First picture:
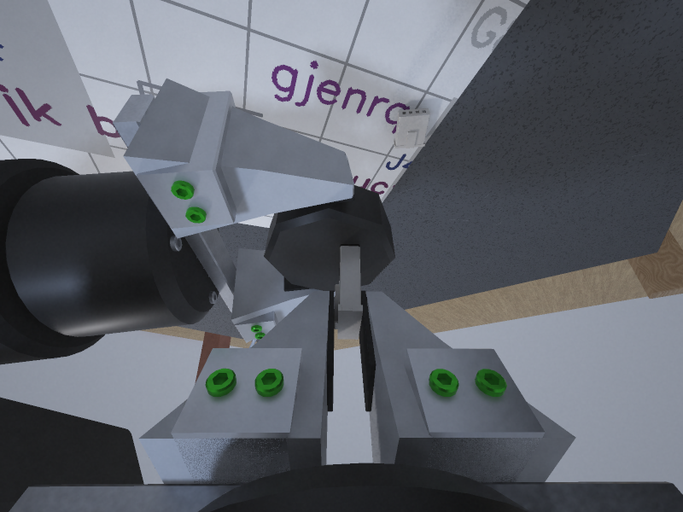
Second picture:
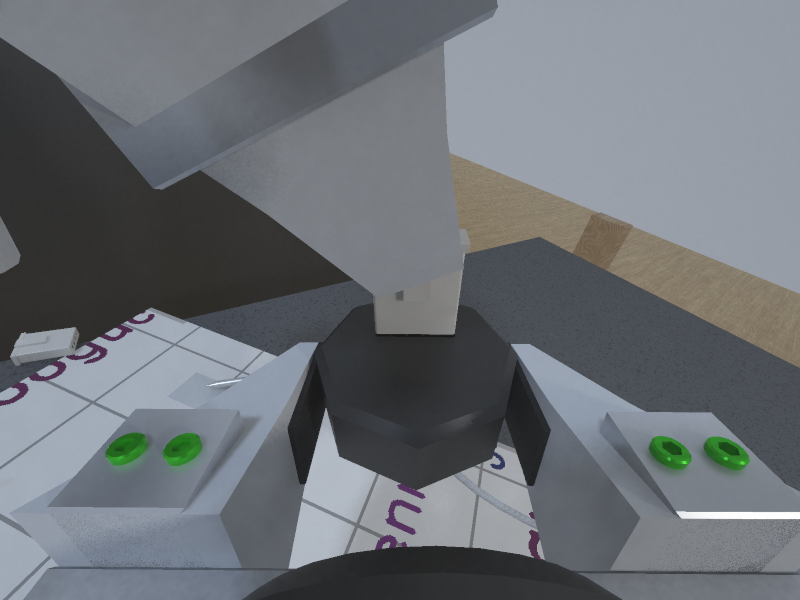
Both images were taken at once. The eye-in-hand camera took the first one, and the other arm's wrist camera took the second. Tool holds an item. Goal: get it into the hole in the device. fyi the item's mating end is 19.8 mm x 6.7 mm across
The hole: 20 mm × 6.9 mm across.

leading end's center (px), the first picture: [349, 262]
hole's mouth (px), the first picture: [349, 261]
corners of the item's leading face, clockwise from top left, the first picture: [340, 245], [359, 245], [356, 277], [339, 277]
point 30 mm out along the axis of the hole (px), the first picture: [350, 338]
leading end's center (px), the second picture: [414, 326]
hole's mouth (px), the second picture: [414, 327]
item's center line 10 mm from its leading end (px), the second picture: [415, 294]
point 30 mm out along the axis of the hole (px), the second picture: [418, 216]
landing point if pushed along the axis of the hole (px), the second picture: [414, 327]
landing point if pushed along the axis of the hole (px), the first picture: [348, 261]
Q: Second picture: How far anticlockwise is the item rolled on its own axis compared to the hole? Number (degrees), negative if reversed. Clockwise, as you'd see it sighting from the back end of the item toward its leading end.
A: 0
